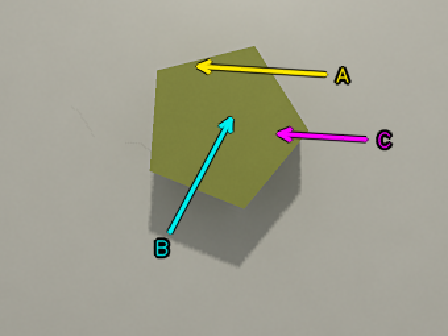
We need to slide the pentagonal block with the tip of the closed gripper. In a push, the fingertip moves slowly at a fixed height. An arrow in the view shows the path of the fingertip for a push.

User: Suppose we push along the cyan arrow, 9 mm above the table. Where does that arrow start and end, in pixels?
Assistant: From (170, 232) to (230, 119)

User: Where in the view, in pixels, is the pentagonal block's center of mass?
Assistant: (223, 128)

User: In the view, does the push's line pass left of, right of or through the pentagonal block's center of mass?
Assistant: Through it

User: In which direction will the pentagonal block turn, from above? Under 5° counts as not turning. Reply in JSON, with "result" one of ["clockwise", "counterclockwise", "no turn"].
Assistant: {"result": "no turn"}
